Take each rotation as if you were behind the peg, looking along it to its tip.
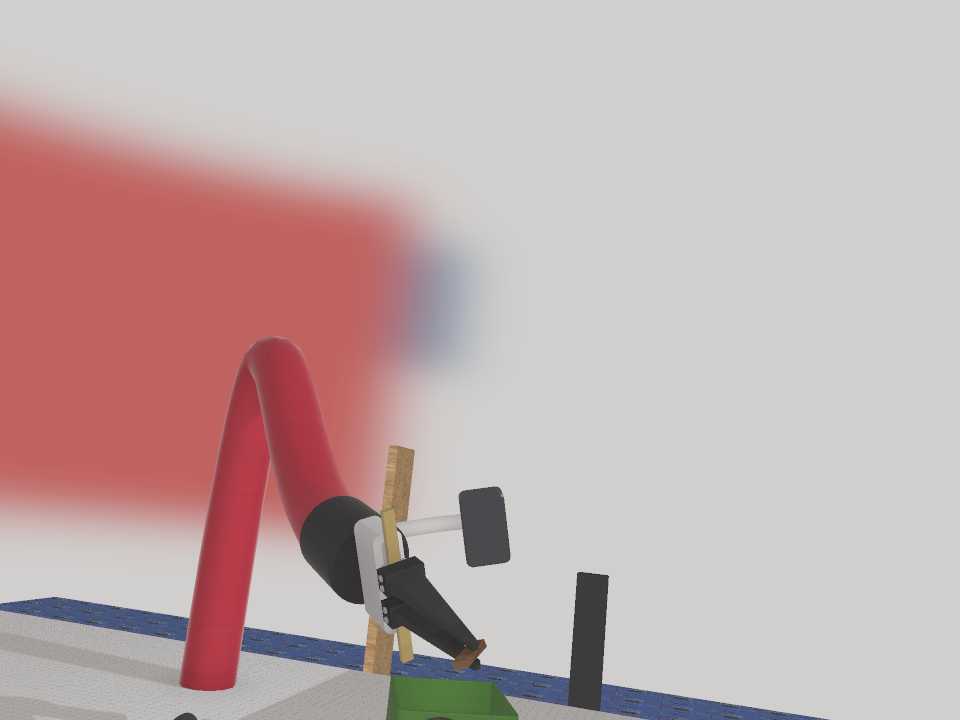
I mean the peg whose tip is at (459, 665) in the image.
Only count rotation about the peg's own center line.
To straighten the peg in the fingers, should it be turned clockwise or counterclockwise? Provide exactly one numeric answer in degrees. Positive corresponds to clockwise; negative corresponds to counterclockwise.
-19.0
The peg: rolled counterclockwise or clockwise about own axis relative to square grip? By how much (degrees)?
19.0 deg clockwise
